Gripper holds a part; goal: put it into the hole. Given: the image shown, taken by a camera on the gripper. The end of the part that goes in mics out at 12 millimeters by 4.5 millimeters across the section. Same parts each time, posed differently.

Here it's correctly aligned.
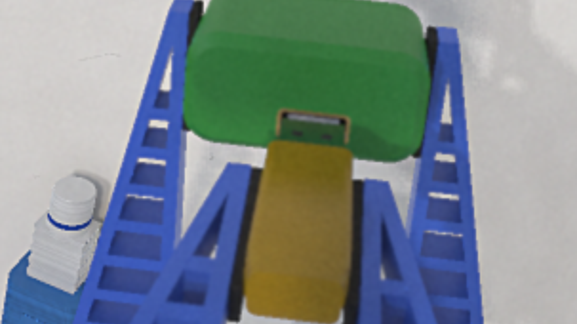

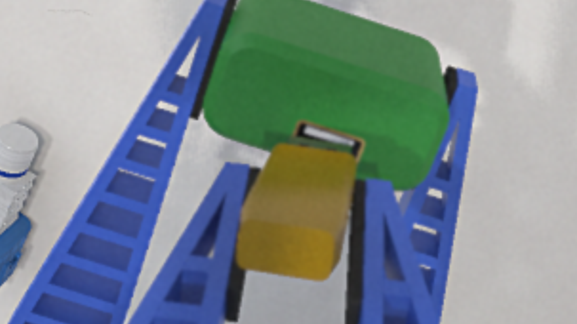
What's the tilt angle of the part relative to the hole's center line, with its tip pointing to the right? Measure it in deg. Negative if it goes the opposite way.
4
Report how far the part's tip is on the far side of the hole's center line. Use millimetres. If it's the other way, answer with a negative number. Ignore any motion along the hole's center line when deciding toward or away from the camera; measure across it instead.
-0.5
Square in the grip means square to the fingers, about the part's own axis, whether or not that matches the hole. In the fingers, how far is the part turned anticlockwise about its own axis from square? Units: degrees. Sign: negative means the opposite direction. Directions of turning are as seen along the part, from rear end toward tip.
0
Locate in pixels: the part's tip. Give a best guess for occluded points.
(319, 151)
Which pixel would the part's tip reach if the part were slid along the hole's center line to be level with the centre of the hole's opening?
(320, 140)

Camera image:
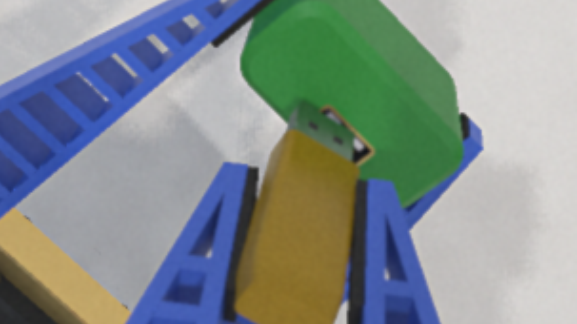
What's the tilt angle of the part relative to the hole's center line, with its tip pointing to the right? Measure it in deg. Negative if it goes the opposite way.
2
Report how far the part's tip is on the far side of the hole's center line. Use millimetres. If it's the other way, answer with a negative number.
-4.1
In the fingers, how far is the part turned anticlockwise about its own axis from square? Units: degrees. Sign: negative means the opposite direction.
-26
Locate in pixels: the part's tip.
(322, 124)
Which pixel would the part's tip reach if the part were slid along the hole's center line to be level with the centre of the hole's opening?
(323, 115)

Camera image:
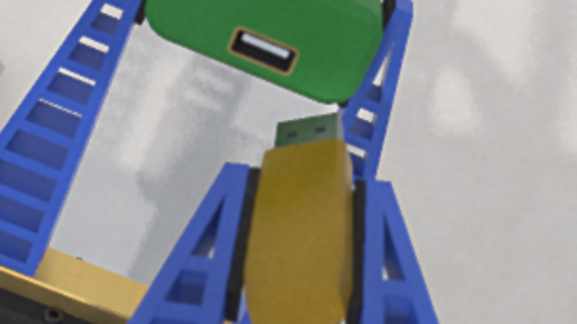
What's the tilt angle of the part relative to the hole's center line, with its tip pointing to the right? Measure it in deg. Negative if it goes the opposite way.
-1
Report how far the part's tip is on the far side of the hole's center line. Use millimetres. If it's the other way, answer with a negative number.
6.7
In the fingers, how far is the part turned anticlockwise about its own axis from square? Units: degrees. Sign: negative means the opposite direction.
18
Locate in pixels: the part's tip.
(310, 126)
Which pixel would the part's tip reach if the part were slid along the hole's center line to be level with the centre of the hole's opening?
(314, 90)

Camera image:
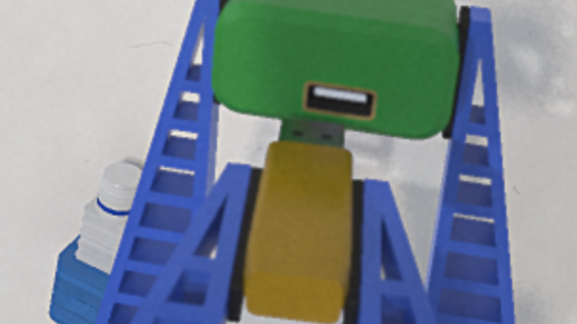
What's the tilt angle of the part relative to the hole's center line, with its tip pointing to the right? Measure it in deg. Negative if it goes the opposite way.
-4
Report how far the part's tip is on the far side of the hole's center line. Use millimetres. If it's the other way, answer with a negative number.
5.9
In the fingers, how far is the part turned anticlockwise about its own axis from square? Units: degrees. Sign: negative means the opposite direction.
0
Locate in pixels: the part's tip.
(312, 131)
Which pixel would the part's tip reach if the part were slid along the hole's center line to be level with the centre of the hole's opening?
(314, 123)

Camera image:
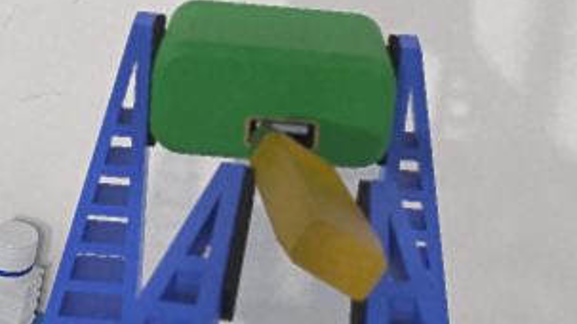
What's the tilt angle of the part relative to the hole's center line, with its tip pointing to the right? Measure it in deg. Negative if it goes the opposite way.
-9
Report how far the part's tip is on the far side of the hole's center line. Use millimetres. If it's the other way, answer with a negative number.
1.5
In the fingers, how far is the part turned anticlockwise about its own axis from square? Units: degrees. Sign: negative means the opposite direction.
-29
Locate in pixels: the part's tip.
(281, 145)
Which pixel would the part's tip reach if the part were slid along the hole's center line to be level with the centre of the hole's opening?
(281, 141)
